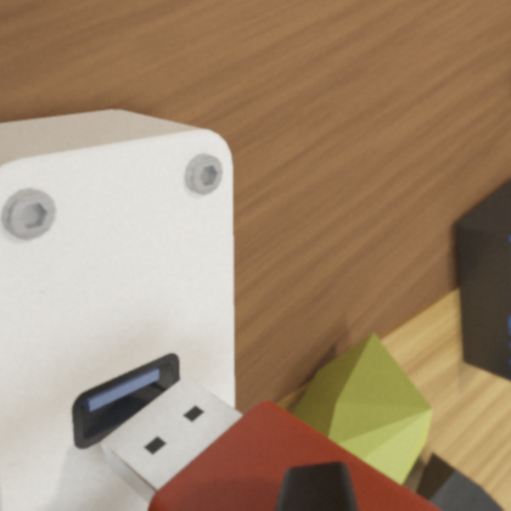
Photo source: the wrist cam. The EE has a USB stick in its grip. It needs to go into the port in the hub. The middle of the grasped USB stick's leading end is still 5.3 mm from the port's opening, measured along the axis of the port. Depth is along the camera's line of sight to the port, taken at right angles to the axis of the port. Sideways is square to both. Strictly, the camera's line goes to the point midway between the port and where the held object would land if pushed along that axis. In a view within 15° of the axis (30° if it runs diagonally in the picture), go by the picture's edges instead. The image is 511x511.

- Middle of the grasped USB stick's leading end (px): (149, 420)
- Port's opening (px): (129, 398)
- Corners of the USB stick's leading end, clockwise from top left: (99, 440), (186, 374), (193, 401), (109, 469)
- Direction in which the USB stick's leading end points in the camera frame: [-0.75, -0.22, 0.62]
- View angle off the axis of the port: 44°
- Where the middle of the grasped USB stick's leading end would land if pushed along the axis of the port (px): (123, 401)
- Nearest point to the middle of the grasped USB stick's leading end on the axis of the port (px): (155, 416)
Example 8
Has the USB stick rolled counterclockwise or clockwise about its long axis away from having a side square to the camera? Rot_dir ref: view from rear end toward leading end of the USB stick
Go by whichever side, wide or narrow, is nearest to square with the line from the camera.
Clockwise
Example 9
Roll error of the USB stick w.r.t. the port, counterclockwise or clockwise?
Counterclockwise
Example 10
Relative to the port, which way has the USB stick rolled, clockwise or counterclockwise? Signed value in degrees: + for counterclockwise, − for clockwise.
+15
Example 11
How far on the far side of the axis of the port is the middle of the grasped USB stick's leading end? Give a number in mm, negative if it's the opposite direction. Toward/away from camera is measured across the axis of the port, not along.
-0.5
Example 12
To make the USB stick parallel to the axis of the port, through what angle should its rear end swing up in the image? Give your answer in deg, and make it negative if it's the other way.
+2
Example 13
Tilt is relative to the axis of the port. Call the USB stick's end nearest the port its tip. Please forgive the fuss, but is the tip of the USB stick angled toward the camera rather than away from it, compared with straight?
Yes
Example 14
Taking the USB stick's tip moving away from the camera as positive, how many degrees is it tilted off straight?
-2°
